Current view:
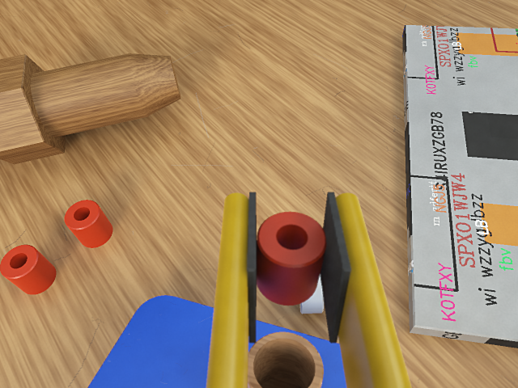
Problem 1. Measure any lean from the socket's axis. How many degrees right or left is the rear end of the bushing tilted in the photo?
1.8° right.

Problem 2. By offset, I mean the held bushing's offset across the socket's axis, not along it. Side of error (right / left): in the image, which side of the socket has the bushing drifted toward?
Left

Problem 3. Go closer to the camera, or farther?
Closer.

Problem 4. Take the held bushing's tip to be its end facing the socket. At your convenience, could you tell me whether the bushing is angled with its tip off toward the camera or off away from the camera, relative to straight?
Away
